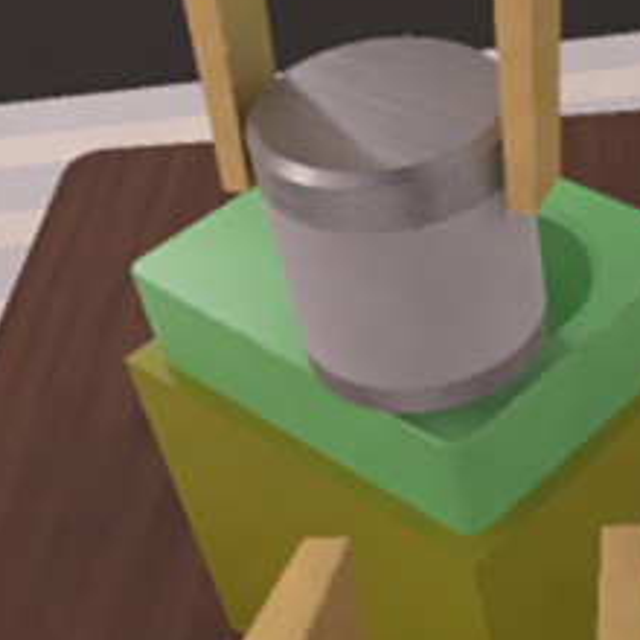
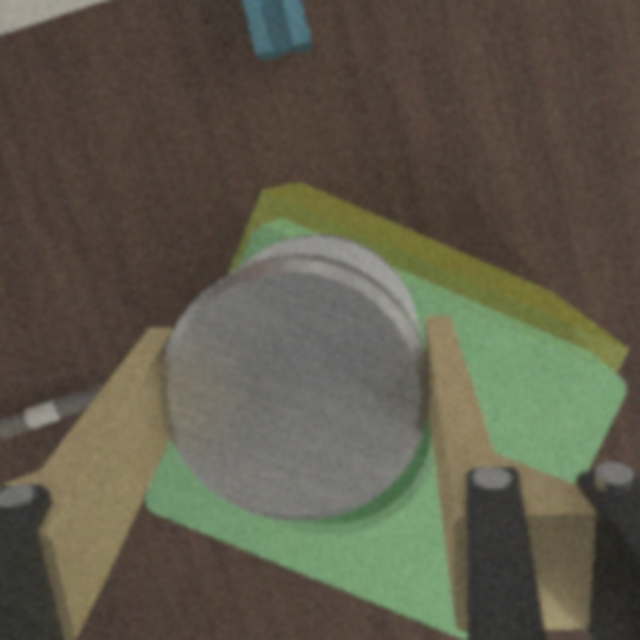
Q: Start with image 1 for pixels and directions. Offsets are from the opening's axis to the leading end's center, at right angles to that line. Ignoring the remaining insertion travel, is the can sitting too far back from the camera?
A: No.

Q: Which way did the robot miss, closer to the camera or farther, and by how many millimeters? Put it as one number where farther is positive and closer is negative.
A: -24 mm

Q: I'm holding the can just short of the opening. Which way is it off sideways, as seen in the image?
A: Left.

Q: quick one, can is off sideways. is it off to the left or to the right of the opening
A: to the left

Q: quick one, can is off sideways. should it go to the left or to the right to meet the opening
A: to the right
